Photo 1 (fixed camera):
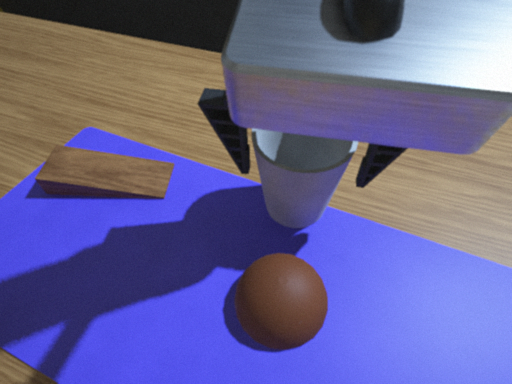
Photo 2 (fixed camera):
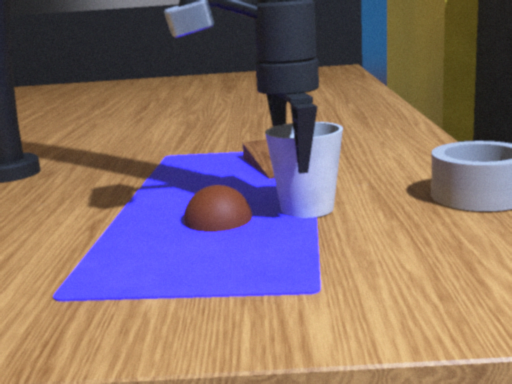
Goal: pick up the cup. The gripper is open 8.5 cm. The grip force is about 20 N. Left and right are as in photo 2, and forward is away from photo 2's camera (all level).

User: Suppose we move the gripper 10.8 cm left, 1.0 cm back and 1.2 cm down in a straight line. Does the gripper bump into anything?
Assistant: No.
